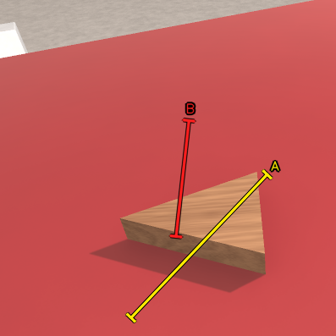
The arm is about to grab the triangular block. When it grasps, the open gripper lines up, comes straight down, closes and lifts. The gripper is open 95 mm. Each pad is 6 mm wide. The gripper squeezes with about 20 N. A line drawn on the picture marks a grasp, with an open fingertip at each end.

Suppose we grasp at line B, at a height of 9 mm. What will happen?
A finger hits the triangular block on the way in.
